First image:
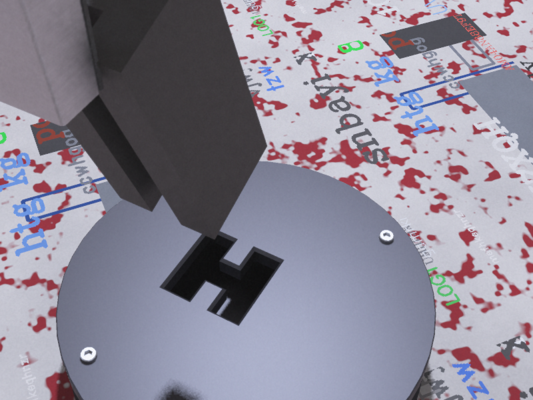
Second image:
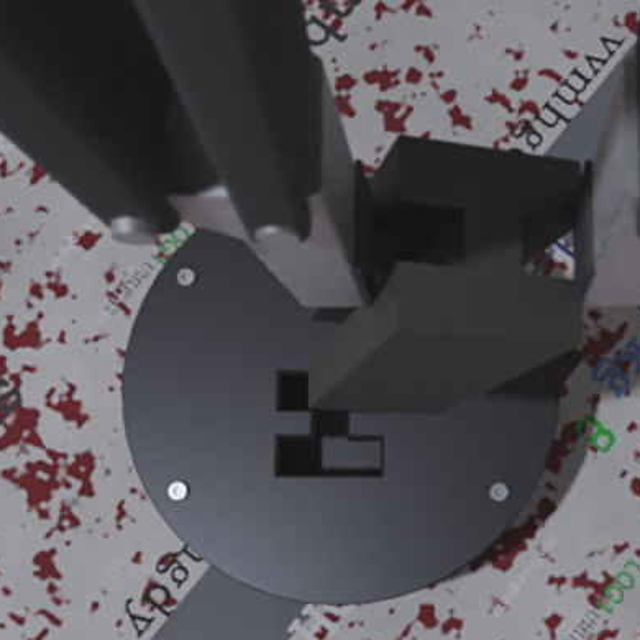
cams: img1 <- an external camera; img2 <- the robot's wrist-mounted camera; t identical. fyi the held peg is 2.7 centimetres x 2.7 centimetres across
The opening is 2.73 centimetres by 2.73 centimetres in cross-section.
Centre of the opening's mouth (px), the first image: (222, 273)
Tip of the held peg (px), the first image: (193, 172)
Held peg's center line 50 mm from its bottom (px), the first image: (131, 52)
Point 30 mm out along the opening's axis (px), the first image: (219, 212)
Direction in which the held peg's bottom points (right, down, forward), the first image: [0.15, 0.42, 0.89]
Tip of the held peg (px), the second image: (375, 346)
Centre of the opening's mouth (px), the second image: (329, 423)
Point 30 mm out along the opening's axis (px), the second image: (311, 404)
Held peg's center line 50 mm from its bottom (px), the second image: (450, 279)
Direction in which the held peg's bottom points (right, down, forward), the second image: [-0.34, 0.10, 0.93]
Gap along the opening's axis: 6.7 cm
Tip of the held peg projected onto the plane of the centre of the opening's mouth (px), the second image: (400, 402)
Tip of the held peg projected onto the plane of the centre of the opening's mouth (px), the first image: (206, 324)

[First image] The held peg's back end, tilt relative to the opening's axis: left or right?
Left

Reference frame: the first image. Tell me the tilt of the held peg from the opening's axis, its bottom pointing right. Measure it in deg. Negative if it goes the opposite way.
11.0

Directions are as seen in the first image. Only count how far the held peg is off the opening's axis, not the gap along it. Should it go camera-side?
No.

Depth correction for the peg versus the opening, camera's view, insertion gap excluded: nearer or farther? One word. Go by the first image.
farther

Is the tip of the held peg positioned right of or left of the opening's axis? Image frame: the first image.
Left

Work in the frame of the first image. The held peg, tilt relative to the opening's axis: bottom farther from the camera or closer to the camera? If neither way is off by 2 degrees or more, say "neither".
Farther

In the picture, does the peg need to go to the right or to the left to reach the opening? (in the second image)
It needs to go to the left.

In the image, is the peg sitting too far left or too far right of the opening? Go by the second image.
Right

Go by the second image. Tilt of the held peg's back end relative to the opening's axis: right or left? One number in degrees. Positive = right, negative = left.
19.1

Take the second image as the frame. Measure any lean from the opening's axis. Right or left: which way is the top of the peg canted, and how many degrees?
Right, 19.1 degrees
